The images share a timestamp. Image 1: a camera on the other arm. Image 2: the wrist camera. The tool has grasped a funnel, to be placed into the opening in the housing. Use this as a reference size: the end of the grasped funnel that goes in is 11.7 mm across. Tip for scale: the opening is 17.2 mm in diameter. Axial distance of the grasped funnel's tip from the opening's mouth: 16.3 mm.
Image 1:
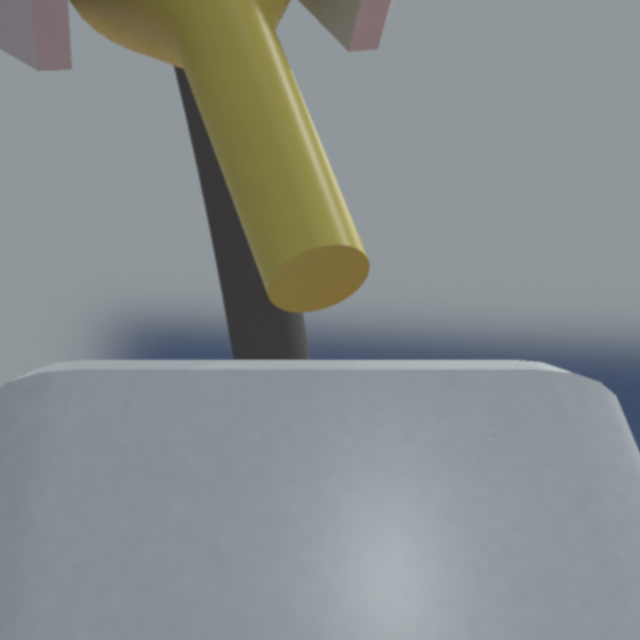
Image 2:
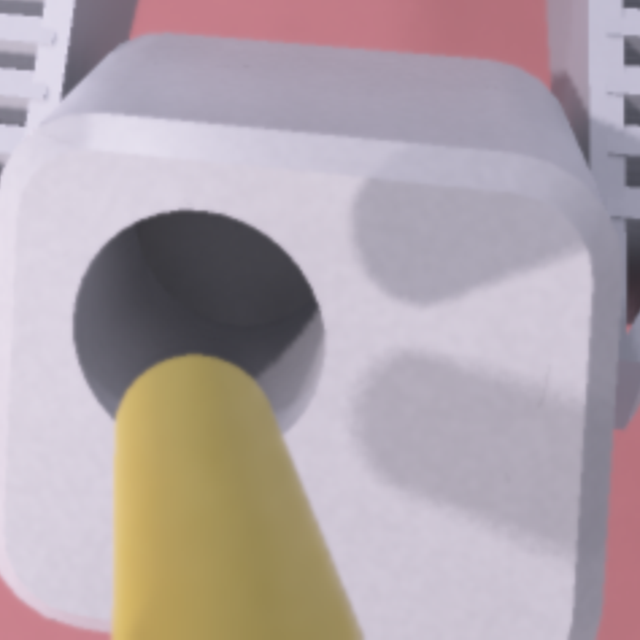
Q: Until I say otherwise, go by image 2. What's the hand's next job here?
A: Tilt the funnel's tail end 11° to the left and 4° further from the camera, pivoting on its leading end. Then push it straight in.
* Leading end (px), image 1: (318, 280)
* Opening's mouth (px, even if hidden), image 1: (367, 450)
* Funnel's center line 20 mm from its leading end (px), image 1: (261, 133)
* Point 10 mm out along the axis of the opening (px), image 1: (350, 340)
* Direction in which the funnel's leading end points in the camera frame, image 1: [0.20, 0.73, -0.65]
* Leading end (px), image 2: (195, 435)
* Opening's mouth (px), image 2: (196, 335)
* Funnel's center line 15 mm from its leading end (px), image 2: (219, 563)
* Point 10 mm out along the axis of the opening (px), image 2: (176, 392)
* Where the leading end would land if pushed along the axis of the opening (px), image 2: (226, 335)
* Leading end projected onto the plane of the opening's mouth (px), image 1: (340, 449)

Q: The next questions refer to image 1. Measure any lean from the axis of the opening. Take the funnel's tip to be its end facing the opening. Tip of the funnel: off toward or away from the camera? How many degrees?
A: Away, 4°

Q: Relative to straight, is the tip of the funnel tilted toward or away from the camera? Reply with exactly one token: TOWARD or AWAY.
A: AWAY
